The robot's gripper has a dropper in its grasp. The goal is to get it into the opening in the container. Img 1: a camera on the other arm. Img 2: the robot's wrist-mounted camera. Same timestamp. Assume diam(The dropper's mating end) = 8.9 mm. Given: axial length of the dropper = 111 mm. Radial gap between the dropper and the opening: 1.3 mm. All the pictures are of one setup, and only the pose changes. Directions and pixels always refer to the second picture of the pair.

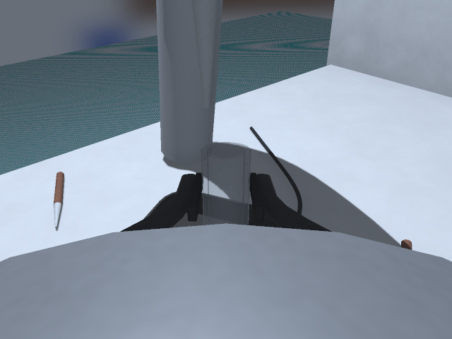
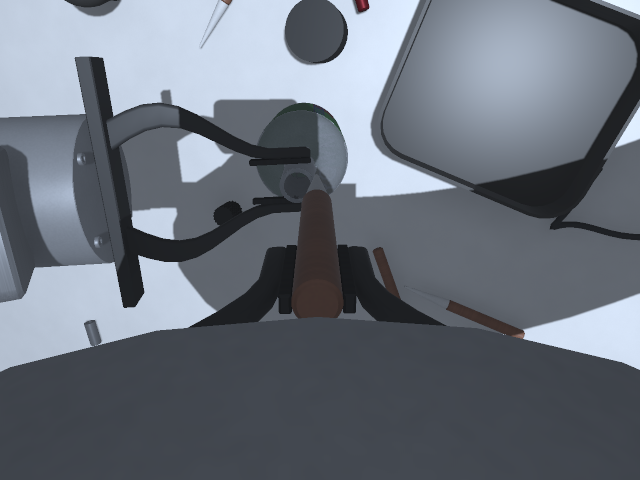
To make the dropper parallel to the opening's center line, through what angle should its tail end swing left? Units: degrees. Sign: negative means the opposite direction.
0
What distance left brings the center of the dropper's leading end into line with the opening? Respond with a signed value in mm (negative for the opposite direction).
8.2
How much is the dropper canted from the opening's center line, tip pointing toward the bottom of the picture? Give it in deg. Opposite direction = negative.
0
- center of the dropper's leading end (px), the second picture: [316, 176]
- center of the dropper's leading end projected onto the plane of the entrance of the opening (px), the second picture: [316, 170]

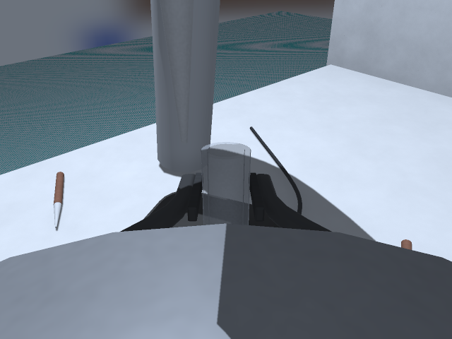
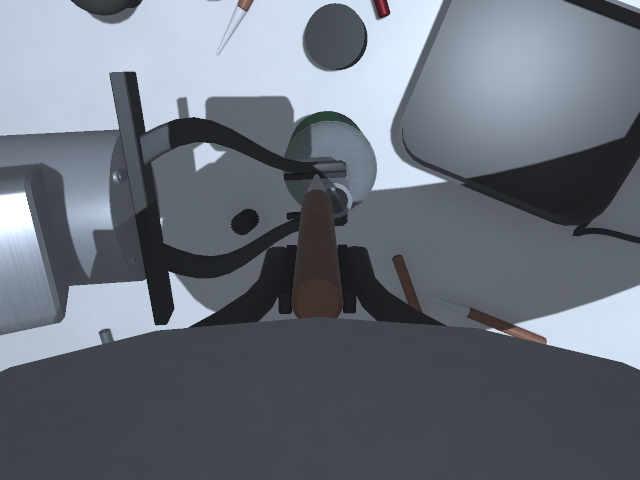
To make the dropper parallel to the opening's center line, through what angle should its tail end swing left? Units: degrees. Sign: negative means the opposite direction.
0
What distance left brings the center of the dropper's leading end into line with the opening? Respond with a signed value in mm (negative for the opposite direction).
-7.3
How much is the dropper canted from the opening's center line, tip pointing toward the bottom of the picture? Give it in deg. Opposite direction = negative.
0
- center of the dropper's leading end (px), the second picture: [316, 176]
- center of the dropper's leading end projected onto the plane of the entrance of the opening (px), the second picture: [316, 173]

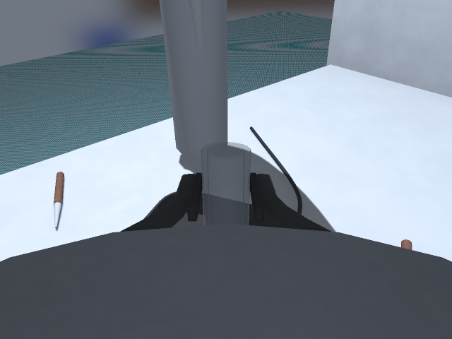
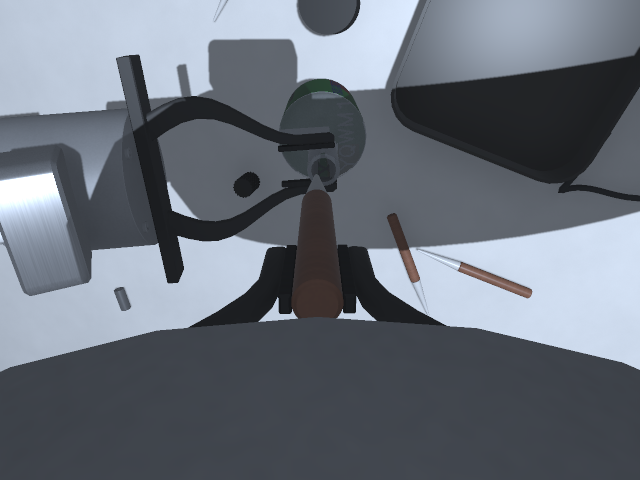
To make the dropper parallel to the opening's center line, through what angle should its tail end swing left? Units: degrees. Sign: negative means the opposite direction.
0
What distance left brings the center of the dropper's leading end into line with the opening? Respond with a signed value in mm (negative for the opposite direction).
-3.0
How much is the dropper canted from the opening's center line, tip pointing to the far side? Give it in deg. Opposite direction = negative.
5
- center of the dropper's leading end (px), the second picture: [316, 176]
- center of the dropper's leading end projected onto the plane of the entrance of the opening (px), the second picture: [316, 156]
